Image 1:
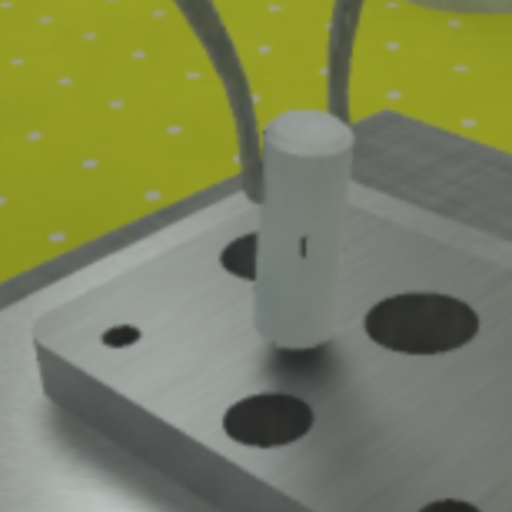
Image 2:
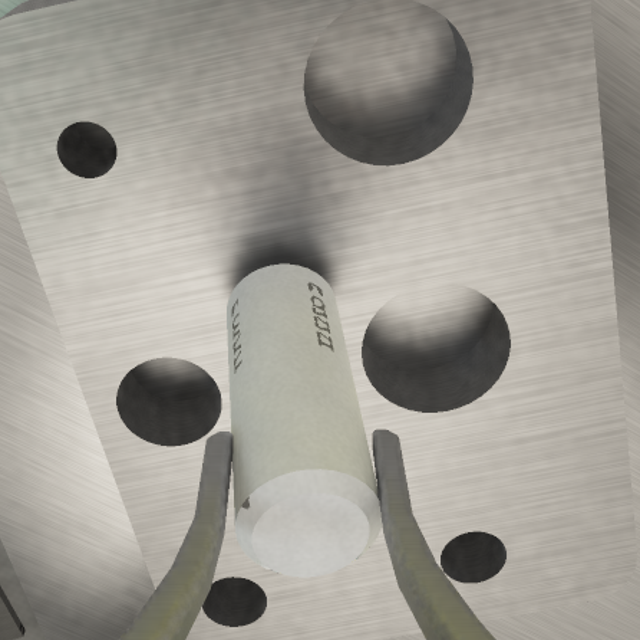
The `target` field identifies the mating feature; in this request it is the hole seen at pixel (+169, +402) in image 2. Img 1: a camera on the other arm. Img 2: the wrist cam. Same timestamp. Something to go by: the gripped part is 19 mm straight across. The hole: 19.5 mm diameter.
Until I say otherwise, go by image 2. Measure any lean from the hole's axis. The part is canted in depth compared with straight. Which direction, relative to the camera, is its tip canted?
Toward the camera
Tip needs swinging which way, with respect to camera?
Away from the camera.
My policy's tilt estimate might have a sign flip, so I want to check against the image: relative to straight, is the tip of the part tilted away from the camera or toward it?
The tip is tilted toward the camera.
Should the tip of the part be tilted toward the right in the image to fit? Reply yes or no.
yes
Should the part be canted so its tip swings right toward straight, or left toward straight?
Right
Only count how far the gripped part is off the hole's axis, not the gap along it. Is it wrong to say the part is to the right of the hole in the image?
No
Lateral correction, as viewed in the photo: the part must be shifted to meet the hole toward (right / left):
Left
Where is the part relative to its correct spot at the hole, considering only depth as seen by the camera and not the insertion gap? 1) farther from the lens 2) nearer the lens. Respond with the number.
2
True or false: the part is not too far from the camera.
True
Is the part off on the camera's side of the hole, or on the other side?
the camera's side
